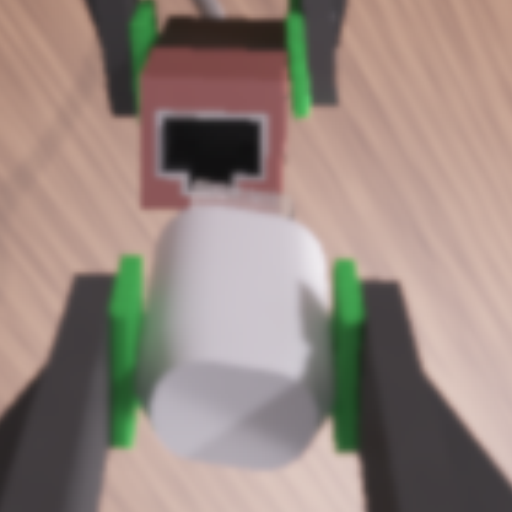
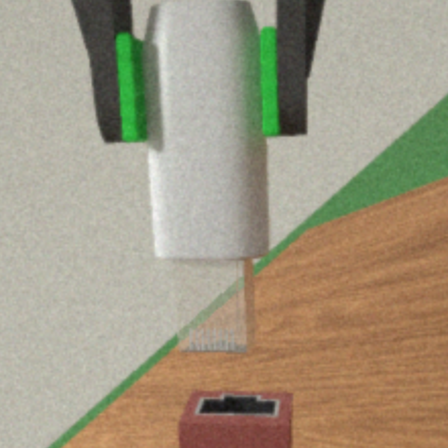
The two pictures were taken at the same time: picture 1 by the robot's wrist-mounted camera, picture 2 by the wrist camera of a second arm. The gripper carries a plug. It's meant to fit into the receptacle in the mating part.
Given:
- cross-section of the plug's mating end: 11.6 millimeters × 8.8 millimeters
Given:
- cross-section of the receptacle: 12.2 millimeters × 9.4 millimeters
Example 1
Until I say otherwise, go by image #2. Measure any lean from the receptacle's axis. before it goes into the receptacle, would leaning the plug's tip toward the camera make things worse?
yes
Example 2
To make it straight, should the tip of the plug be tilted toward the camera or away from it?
The tip should be tilted 3° away from the camera.
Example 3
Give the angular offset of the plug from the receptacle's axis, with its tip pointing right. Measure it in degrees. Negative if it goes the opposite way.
2
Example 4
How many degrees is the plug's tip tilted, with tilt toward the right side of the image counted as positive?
2°
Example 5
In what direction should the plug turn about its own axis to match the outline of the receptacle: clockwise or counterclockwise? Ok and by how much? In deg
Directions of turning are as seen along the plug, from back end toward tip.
9° counterclockwise
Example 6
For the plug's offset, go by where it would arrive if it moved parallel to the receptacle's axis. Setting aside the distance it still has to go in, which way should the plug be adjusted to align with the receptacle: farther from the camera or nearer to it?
Nearer
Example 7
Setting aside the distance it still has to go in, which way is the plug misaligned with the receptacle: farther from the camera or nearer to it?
Farther
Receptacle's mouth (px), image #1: (211, 146)
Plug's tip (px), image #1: (239, 214)
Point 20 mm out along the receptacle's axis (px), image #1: (199, 195)
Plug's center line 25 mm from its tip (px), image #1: (237, 299)
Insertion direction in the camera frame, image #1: [0.04, -0.29, 0.95]
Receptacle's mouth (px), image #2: (238, 407)
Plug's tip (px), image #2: (217, 348)
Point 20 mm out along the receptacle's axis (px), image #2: (237, 284)
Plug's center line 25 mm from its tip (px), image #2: (209, 191)
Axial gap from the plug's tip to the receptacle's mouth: 8.2 mm
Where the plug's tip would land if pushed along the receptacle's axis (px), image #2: (218, 395)
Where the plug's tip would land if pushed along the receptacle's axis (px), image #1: (242, 193)
